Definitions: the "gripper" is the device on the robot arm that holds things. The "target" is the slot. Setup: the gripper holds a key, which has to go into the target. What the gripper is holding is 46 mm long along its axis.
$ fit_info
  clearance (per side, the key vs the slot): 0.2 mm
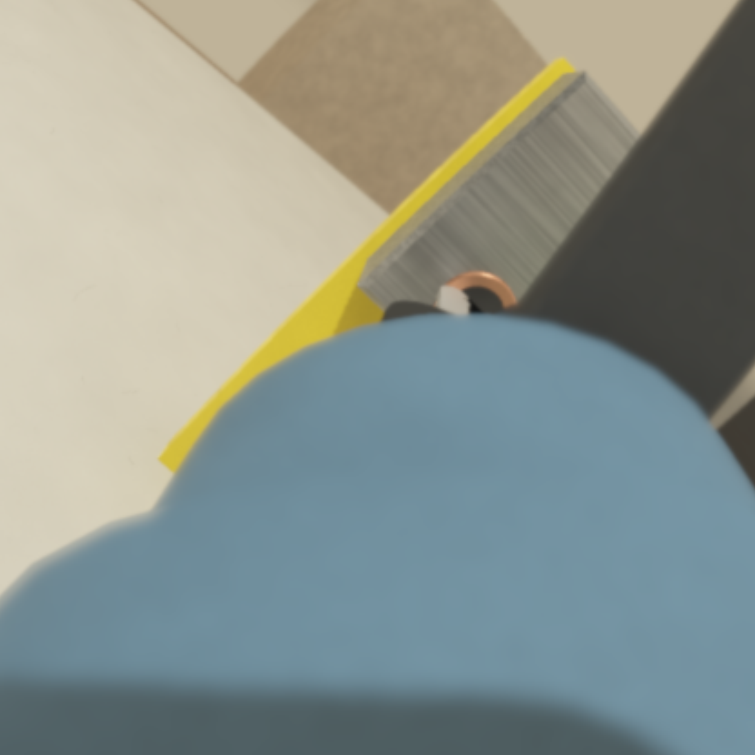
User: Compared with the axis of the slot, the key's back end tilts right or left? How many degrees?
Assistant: 2 degrees left
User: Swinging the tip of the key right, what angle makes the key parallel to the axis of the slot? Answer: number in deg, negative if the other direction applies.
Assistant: -2
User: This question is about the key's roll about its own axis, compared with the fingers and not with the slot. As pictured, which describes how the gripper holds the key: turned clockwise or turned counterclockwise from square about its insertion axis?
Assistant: It's held turned counterclockwise from square.
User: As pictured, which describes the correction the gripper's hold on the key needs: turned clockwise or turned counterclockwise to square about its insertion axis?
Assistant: It needs to be turned clockwise.
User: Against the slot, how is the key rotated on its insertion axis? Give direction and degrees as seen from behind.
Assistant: Anticlockwise 20°
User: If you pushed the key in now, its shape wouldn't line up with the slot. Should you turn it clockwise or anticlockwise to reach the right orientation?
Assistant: Turn it clockwise.
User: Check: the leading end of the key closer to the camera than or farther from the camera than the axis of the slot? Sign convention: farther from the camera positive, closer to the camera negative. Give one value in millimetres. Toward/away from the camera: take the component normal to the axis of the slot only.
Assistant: -6
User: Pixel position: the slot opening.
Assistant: (475, 313)
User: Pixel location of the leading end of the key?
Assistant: (453, 293)
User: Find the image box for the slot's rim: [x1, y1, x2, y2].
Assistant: [459, 297, 492, 329]
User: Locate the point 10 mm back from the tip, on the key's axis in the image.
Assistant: (453, 307)
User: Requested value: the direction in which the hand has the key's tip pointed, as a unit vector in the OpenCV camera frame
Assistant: [0.00, -0.32, 0.95]
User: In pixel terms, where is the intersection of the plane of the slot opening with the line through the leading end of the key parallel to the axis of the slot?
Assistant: (453, 292)
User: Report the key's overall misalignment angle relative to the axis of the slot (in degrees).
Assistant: 2
